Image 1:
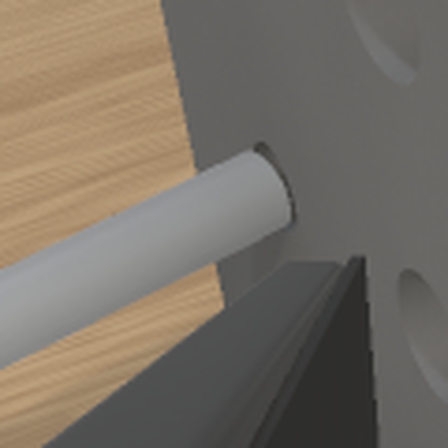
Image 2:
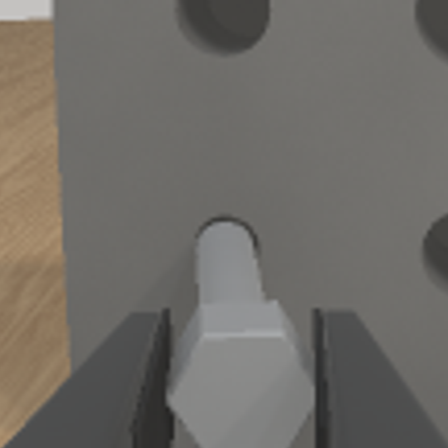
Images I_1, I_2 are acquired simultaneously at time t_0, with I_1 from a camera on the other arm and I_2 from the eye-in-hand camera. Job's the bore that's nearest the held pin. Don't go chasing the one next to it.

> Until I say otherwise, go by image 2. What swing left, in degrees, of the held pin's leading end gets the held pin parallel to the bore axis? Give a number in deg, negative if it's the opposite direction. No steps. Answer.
-12
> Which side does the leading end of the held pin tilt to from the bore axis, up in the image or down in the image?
Up
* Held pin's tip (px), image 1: (265, 189)
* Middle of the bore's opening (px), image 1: (275, 187)
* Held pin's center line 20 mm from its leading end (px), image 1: (109, 266)
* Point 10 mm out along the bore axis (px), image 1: (189, 215)
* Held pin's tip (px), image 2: (224, 249)
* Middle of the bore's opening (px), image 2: (226, 247)
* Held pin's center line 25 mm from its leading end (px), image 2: (231, 298)
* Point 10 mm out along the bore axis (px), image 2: (215, 264)
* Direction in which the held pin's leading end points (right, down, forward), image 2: [-0.11, -0.38, 0.92]
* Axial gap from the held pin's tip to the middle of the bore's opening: 1.1 mm
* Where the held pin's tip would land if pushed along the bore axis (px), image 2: (225, 247)
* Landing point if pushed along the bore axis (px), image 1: (274, 186)
